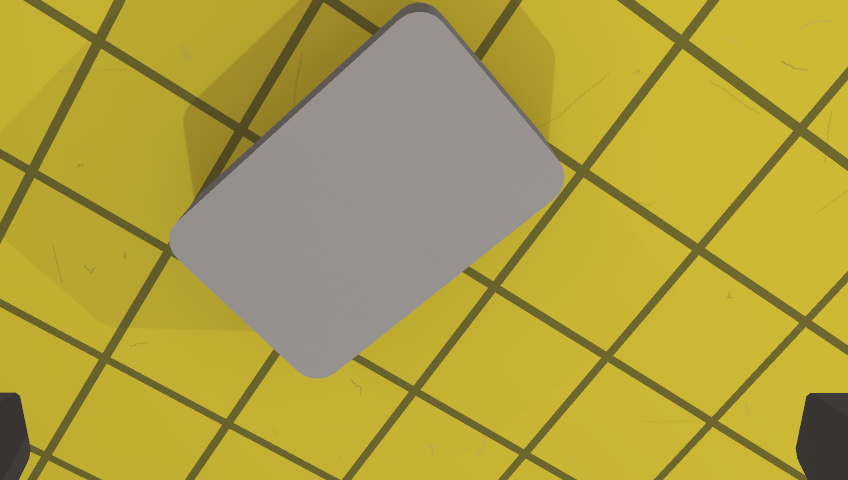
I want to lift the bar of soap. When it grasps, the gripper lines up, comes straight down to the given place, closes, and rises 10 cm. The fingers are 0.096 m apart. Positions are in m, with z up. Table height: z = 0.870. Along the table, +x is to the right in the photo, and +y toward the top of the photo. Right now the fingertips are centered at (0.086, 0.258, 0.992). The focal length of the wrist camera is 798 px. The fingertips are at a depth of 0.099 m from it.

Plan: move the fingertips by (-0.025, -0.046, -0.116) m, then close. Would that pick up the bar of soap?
No

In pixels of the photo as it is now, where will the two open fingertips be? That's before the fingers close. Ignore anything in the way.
(155, 326) and (499, 327)

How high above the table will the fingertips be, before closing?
0.006 m
